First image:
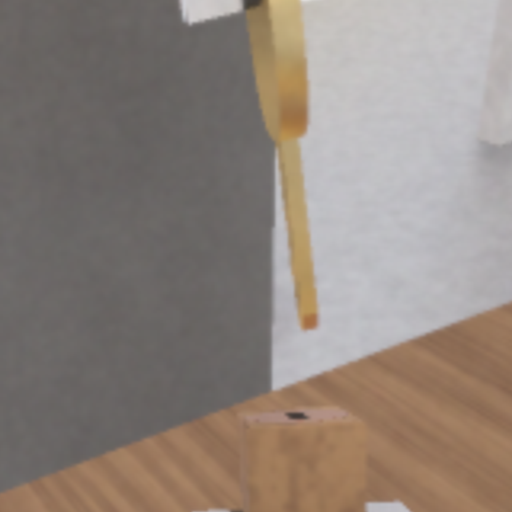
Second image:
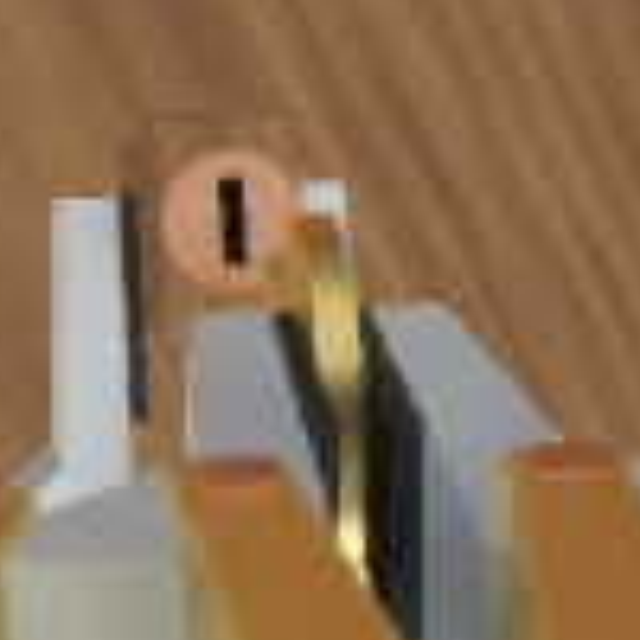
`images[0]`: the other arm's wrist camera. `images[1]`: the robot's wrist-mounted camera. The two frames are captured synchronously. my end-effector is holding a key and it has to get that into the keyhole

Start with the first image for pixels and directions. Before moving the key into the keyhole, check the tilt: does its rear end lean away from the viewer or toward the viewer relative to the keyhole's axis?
Toward
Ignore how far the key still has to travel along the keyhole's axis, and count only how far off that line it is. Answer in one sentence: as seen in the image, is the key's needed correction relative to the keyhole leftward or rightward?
Its needed correction is leftward.
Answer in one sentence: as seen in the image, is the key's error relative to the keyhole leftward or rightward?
Its error is rightward.
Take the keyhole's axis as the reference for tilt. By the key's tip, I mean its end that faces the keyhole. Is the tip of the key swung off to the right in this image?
Yes.
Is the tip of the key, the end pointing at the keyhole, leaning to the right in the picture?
Yes
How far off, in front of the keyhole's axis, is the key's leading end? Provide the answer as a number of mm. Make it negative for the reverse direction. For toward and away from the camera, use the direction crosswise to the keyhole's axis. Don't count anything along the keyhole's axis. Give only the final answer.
5
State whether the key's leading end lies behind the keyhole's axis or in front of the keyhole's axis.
In front
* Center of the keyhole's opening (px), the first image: (296, 416)
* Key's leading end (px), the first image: (308, 326)
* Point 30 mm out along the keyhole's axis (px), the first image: (291, 187)
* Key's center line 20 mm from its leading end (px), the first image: (289, 165)
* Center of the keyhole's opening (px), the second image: (233, 221)
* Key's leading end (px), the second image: (273, 268)
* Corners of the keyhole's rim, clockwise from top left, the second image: (217, 178), (242, 176), (248, 264), (223, 265)
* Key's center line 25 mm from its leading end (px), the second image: (301, 349)
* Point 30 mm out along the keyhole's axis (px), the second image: (301, 195)
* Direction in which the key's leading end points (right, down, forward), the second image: [0.05, -0.33, 0.94]
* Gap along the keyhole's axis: 12 mm
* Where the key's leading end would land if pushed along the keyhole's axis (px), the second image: (247, 273)
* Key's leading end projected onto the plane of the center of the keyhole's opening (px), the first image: (310, 419)
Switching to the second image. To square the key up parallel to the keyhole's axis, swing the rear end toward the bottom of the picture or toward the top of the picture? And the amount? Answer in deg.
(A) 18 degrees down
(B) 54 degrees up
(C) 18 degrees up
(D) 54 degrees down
C
